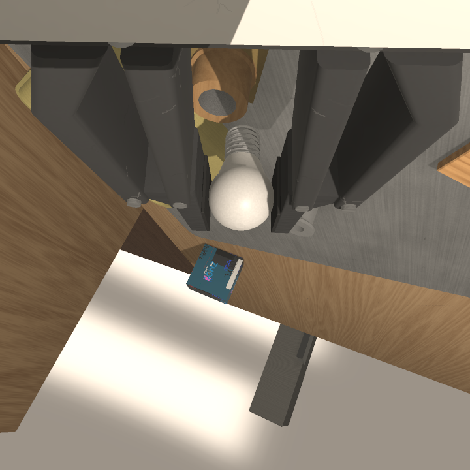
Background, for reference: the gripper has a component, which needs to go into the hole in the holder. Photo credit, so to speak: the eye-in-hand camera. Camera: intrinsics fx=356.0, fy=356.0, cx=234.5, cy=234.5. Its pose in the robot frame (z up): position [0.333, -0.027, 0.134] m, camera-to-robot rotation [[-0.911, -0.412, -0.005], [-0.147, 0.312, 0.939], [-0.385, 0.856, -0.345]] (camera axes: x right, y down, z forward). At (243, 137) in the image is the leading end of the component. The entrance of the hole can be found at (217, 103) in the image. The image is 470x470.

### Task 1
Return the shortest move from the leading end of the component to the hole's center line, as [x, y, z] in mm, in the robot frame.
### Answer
[14.5, -2.9, 3.9]
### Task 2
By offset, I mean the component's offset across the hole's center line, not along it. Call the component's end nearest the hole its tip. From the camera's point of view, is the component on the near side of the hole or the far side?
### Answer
The far side.
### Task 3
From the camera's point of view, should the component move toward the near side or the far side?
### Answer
Toward the near side.
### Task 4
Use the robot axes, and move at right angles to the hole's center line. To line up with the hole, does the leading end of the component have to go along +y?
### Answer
no
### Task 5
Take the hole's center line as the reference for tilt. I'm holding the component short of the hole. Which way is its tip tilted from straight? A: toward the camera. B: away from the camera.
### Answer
B
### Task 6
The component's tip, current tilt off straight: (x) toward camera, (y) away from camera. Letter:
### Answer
y
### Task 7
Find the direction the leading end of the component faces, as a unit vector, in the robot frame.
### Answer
[0.33, 0.18, -0.93]
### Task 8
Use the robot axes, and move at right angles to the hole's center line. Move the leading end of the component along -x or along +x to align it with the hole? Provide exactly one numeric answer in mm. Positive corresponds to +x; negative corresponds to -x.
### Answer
15
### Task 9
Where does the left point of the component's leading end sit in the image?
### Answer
(227, 135)
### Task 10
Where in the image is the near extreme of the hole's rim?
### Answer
(218, 90)
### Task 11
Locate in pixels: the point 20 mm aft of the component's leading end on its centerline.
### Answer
(242, 169)
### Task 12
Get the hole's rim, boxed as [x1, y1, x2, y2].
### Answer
[198, 89, 236, 115]
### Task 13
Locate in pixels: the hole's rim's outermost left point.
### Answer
(198, 99)
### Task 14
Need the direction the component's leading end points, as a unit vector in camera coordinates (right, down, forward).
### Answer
[0.04, -0.87, 0.48]
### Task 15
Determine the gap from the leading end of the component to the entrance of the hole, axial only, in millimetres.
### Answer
14
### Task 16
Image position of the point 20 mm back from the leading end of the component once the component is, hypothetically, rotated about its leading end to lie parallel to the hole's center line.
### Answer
(237, 173)
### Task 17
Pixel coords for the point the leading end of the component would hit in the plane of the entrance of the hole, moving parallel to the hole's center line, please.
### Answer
(246, 113)
